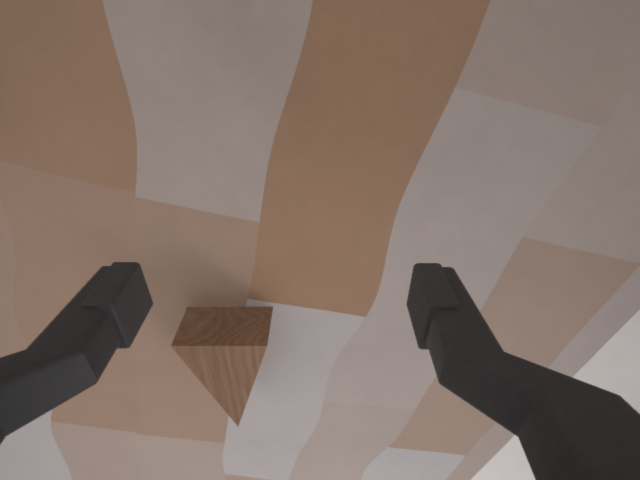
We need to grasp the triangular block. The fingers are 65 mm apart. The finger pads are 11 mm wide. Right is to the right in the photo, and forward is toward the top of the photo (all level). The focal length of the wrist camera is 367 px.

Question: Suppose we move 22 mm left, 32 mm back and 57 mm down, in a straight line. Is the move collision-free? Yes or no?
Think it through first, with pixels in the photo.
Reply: Path of the gripper's tip: [278, 284] to [244, 254]
Height above the table: 29 mm to -28 mm
After 36 mm, a finger hits the table at [138, 248].
Answer: No

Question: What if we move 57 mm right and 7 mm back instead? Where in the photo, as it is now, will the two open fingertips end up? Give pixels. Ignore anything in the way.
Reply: [376, 303] and [627, 303]

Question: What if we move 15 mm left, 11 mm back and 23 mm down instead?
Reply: [138, 263] and [344, 264]
